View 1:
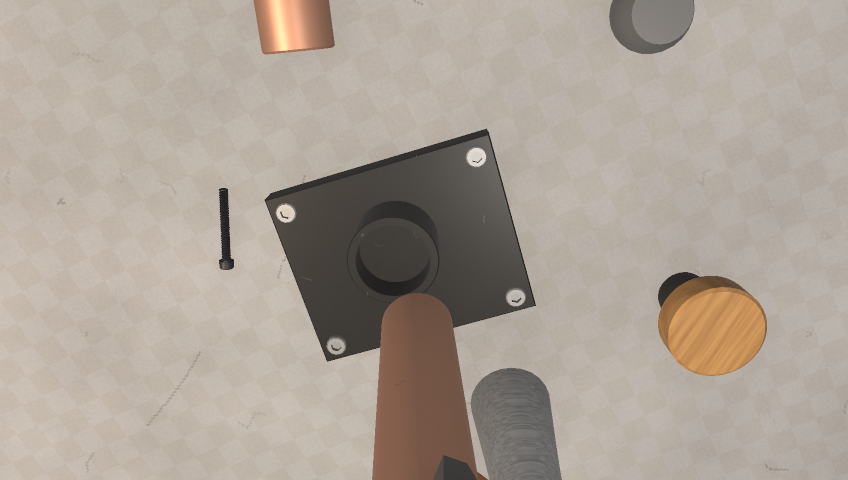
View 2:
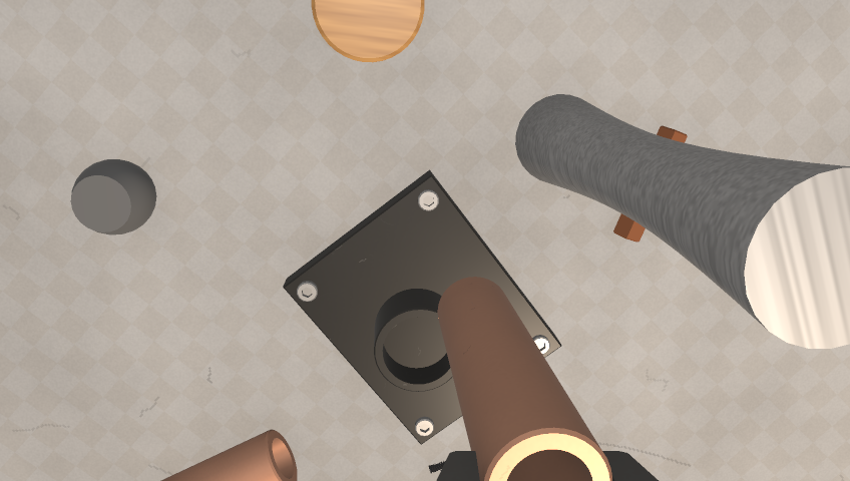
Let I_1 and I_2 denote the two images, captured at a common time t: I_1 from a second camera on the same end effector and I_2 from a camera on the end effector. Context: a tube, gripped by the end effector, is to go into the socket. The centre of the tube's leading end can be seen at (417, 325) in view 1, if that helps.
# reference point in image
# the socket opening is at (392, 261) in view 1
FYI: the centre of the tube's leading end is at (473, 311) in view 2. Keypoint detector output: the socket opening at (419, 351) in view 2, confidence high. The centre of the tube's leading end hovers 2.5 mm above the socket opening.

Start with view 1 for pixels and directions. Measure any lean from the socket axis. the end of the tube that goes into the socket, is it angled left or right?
left

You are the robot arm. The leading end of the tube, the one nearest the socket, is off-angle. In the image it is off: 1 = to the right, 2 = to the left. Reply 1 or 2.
2

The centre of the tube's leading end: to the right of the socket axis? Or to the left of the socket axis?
right

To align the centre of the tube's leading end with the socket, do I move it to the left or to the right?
left

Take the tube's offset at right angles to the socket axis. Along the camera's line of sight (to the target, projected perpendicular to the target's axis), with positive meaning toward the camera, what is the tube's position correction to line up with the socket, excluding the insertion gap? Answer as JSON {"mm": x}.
{"mm": 18.1}

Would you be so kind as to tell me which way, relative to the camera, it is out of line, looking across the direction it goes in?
Away from the camera

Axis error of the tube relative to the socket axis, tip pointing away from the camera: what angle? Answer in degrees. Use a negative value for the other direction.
-1

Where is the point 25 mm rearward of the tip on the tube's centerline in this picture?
(419, 369)

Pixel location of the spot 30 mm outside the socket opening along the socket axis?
(385, 302)

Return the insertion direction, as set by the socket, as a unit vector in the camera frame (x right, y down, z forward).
[0.01, -0.31, 0.95]

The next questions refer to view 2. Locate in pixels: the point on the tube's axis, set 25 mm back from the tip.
(486, 343)

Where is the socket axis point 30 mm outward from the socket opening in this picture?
(425, 401)

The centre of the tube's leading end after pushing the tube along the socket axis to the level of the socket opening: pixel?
(472, 308)

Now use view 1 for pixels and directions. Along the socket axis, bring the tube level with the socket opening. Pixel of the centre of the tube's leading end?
(417, 321)

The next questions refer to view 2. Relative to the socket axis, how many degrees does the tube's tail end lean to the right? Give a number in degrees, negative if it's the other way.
1

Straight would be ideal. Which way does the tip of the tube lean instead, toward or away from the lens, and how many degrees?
Away from the lens, 3°

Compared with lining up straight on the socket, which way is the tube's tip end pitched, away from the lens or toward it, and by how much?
Away from the lens, 3°

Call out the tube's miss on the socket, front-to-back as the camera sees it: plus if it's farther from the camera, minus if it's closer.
-9.3 mm
